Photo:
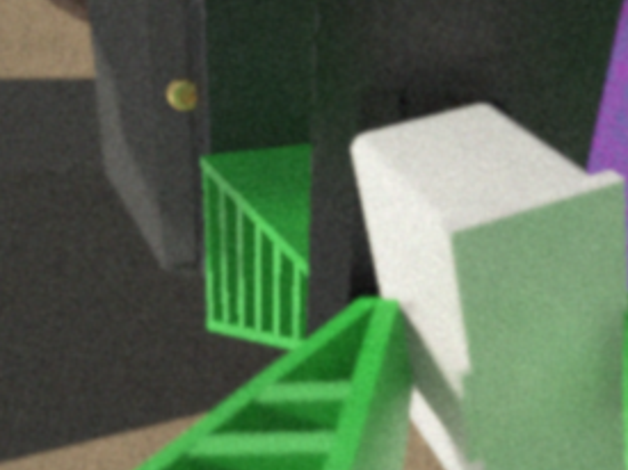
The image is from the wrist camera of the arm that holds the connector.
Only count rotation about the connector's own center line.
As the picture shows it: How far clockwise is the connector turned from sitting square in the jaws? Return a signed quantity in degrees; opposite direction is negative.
-2
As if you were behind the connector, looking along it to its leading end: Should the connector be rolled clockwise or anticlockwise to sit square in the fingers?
clockwise
